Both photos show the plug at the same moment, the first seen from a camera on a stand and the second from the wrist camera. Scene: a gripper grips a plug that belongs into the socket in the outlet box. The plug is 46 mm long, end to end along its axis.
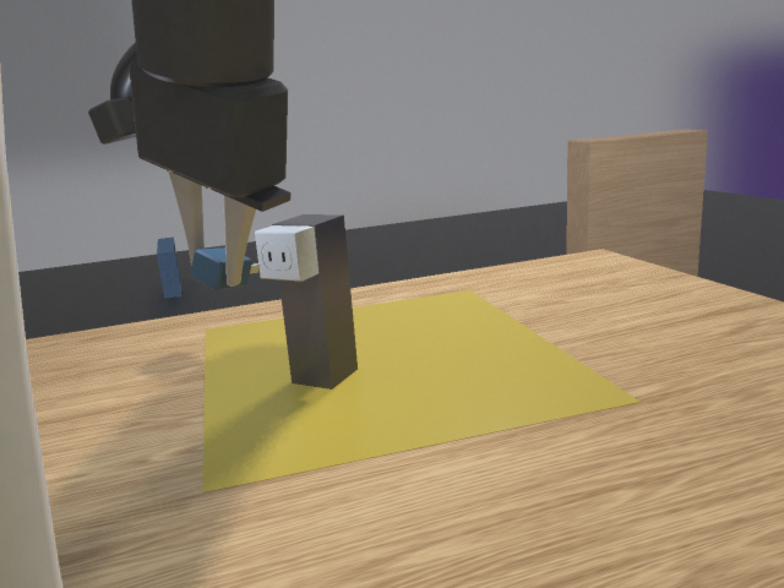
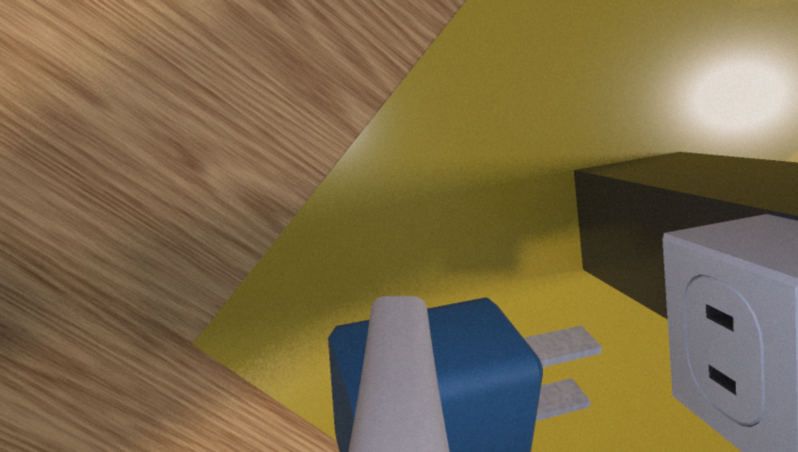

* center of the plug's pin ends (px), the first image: x=252, y=265
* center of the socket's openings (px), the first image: x=276, y=257
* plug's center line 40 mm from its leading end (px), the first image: x=211, y=269
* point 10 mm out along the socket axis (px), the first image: x=268, y=260
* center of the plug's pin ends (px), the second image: x=587, y=366
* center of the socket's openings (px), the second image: x=720, y=348
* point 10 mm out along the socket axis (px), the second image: x=671, y=359
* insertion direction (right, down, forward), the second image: [0.98, -0.17, 0.09]
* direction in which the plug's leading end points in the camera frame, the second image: [0.95, -0.14, 0.27]
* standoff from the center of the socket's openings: 26.5 mm
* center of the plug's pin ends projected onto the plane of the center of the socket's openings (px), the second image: x=721, y=338
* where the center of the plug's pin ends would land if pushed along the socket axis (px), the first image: x=274, y=256
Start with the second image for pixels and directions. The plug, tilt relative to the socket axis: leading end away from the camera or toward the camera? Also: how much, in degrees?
away, 10 degrees
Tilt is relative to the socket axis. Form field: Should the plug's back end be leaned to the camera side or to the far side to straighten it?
The back end should be leaned 10° to the far side.
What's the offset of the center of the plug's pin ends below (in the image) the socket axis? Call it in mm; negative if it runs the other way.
-1.8
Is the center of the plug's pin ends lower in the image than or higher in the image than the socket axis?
higher
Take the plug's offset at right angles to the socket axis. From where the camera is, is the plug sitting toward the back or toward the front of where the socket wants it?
front
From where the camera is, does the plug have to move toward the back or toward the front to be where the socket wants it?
back
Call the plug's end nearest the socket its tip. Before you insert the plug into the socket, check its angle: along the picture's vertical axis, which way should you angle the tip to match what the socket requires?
Down
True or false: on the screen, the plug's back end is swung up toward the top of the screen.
False
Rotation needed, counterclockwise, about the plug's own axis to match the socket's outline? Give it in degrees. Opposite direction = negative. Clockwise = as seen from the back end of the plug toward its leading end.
18
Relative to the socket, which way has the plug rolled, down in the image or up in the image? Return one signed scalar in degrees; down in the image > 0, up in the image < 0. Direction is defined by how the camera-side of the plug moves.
18
